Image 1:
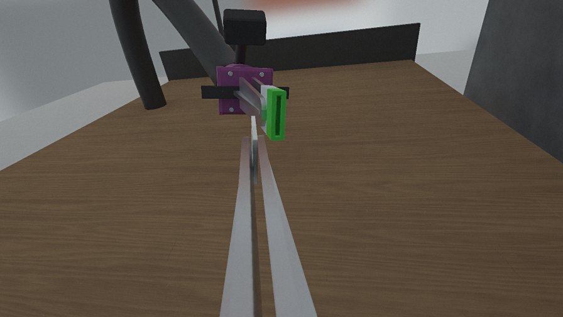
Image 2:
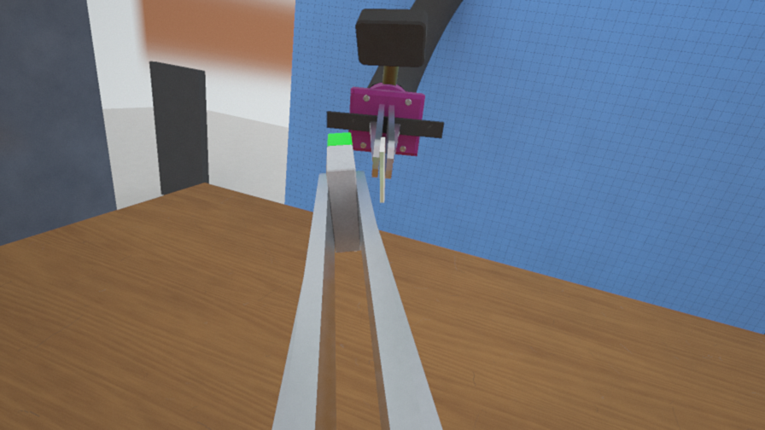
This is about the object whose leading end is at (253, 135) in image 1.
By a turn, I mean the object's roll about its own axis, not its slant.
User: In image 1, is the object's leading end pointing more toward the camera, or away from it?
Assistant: Away
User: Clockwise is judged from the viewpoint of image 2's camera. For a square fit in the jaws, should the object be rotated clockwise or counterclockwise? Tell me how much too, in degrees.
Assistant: Clockwise, 5 degrees
